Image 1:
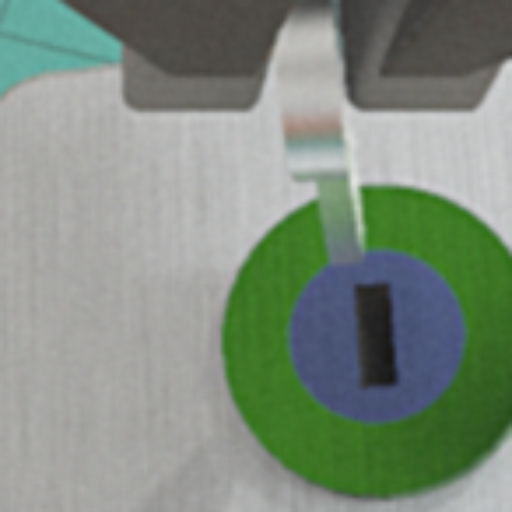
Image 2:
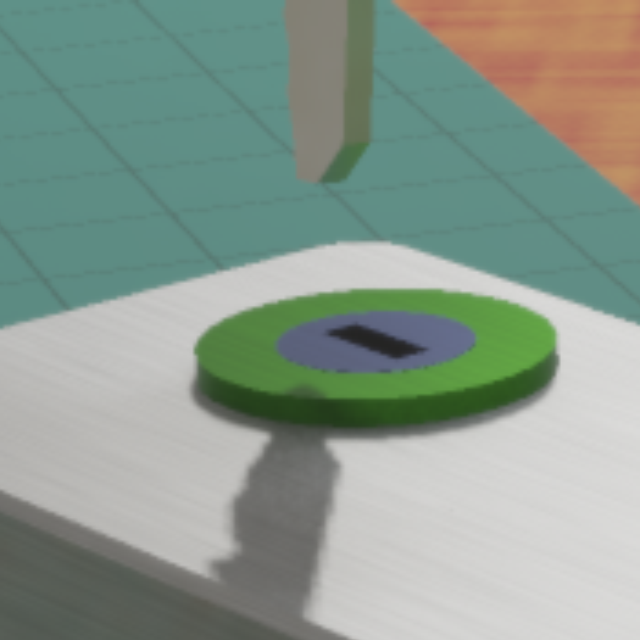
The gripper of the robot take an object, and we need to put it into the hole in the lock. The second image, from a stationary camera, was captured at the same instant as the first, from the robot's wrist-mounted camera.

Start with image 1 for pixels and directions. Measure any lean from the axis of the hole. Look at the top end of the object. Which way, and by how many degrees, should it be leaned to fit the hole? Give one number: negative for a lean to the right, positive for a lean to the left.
+8°
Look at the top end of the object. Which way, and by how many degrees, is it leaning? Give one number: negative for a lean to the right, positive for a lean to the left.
-8°
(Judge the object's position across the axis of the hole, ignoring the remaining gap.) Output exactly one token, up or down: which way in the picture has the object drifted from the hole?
up
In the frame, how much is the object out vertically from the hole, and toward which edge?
5.6 mm, toward the top edge
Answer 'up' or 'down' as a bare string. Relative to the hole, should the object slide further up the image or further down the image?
down
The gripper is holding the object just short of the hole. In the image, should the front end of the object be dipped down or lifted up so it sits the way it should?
up
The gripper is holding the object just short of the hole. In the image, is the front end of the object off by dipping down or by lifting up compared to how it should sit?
down
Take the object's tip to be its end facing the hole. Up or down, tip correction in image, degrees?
Up 3°
